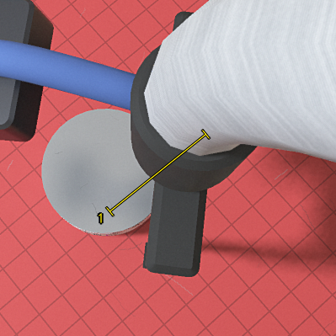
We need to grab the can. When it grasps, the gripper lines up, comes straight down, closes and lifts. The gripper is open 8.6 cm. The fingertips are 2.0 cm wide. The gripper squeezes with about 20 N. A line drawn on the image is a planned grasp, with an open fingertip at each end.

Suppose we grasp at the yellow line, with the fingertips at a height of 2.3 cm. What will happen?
A finger hits the can on the way in.
